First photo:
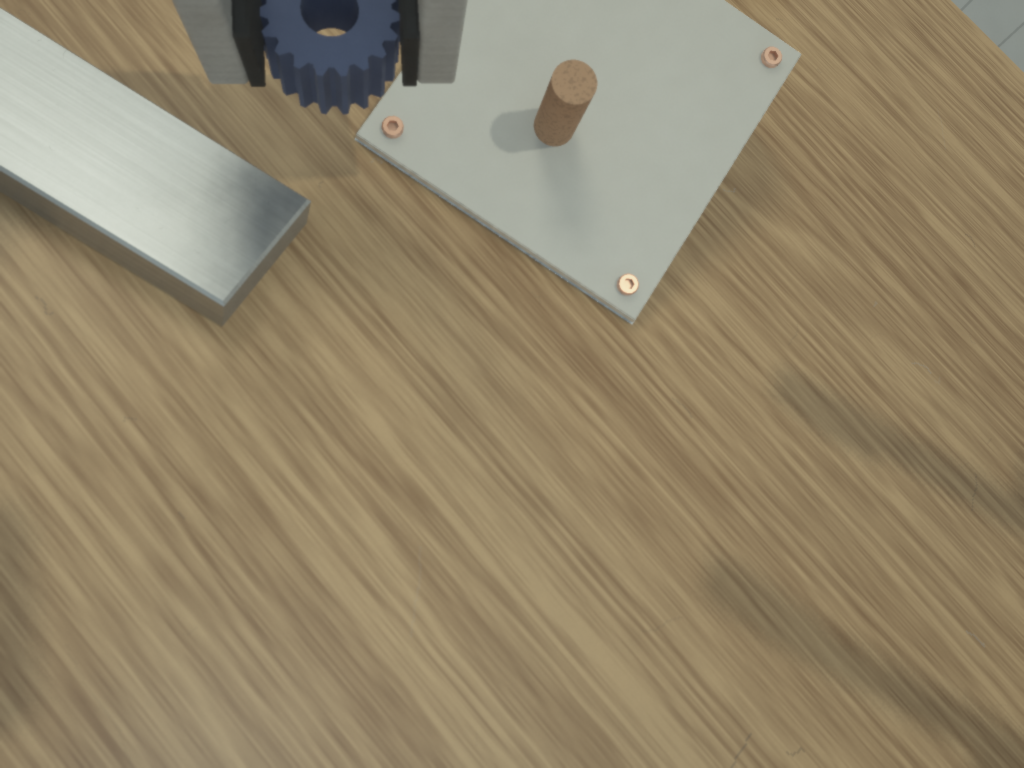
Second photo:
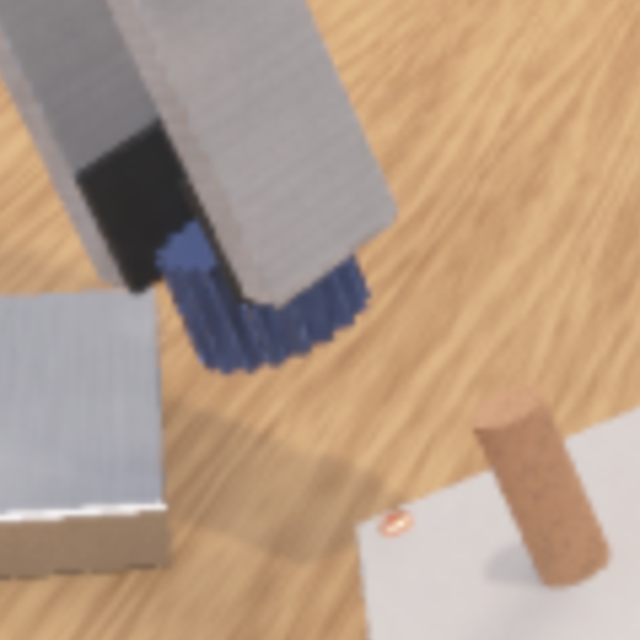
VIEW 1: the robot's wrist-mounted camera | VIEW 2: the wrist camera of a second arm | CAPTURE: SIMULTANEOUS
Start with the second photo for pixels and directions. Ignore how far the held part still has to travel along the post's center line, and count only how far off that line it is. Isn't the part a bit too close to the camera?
No

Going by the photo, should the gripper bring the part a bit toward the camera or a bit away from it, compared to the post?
A bit toward the camera, 40.3 mm.

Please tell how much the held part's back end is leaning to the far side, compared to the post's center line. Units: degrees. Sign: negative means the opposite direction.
-1

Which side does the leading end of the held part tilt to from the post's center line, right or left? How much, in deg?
2° left

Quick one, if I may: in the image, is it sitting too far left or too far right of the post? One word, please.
left

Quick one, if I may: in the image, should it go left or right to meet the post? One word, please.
right
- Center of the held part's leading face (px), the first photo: [332, 53]
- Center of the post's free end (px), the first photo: [574, 81]
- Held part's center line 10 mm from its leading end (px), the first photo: [330, 23]
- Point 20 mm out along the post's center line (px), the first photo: [598, 29]
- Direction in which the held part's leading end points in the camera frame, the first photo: [-0.16, 0.13, 0.98]
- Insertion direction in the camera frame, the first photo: [-0.13, 0.10, 0.99]
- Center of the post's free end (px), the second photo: [506, 407]
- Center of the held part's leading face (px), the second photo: [285, 327]
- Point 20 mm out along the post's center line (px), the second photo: [439, 254]
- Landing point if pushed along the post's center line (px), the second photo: [300, 359]
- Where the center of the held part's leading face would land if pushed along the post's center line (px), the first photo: [334, 65]
